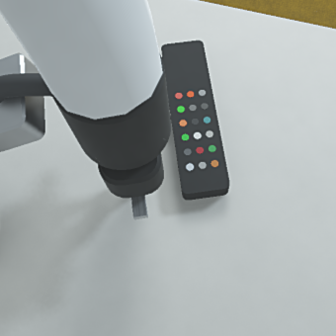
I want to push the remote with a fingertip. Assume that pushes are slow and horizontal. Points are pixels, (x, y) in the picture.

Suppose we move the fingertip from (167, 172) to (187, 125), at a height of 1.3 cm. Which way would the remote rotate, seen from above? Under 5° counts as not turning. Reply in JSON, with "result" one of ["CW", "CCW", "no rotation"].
{"result": "CCW"}
